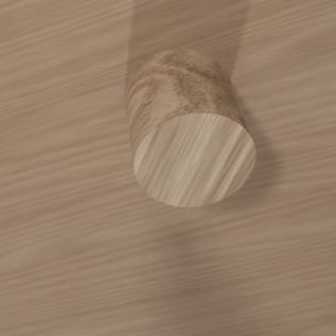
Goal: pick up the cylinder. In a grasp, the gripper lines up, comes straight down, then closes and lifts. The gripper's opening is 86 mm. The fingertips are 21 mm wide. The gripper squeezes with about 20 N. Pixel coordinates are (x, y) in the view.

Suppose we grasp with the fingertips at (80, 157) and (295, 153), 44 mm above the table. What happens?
It's held firmly, and lifts cleanly.
